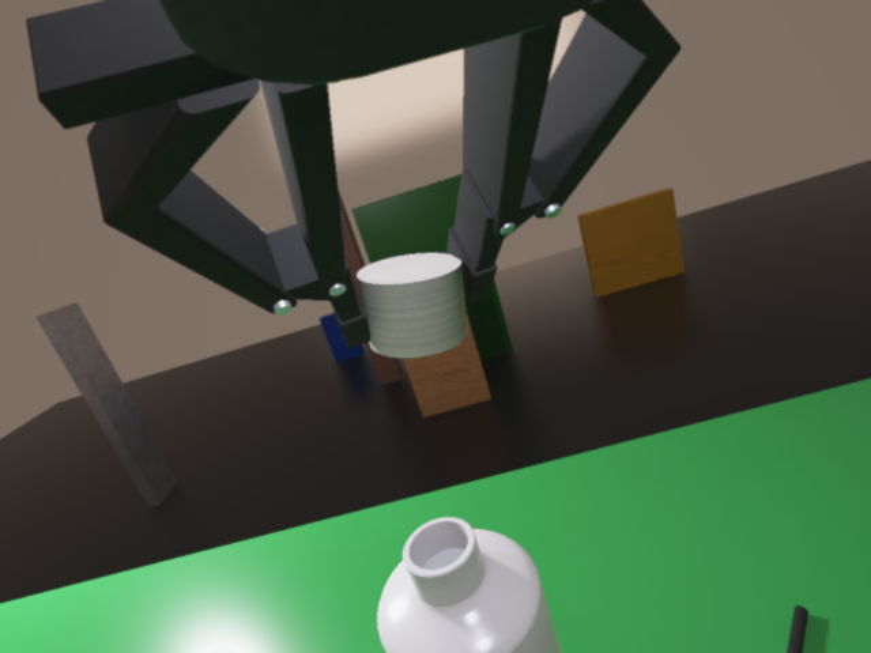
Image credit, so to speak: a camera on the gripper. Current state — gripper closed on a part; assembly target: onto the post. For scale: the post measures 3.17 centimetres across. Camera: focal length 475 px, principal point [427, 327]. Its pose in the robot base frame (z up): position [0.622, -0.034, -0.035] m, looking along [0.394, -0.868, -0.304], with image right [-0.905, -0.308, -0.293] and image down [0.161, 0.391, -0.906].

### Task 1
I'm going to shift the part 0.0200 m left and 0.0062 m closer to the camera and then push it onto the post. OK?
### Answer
No. Swing the part's rear end 9° left and 6° farther from the camera, pivoting on its bottom. Then make that move, and push it straight on.
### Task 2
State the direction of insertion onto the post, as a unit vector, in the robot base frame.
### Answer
[0.00, 0.00, -1.00]
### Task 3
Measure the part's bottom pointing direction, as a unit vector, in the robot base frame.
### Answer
[0.19, -0.01, -0.98]
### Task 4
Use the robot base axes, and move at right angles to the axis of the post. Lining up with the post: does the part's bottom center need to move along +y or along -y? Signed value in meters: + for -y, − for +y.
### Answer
-0.0151
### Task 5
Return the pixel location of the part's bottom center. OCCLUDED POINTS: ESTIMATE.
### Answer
[418, 336]
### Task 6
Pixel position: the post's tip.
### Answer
[438, 544]
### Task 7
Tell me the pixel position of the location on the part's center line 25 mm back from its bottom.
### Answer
[409, 272]
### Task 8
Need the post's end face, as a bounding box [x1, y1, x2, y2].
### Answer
[403, 517, 473, 574]
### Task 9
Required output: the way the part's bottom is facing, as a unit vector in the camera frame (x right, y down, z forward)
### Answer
[0.12, 0.92, 0.38]
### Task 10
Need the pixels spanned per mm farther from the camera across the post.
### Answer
1.7
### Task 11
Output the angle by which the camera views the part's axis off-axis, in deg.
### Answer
67°
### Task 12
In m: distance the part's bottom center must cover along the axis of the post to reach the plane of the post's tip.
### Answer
0.0872 m
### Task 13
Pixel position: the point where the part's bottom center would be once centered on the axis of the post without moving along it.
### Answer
[369, 359]
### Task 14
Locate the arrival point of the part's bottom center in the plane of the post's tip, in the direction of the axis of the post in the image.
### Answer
[478, 517]
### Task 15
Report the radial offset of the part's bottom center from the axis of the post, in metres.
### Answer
0.0209 m
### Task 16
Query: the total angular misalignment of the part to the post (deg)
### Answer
11°
